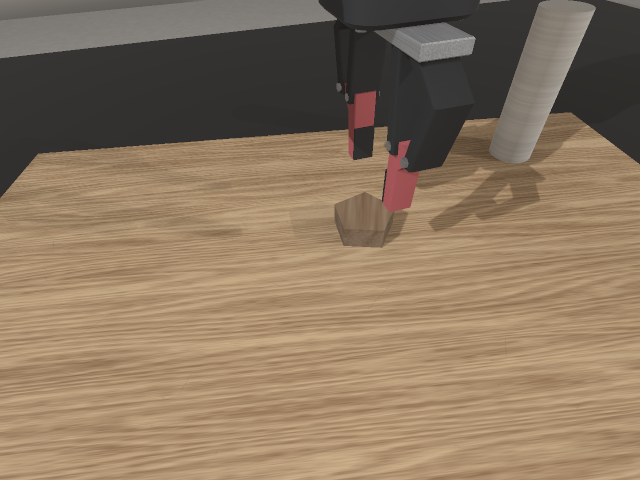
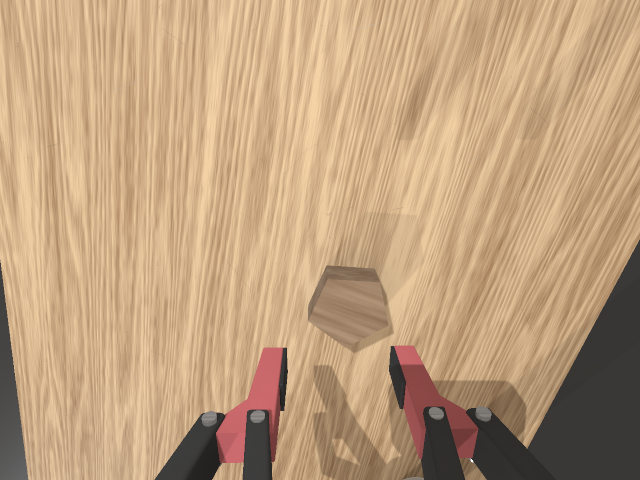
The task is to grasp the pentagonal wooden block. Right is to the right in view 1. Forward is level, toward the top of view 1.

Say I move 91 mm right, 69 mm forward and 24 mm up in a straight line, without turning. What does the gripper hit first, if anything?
Nothing
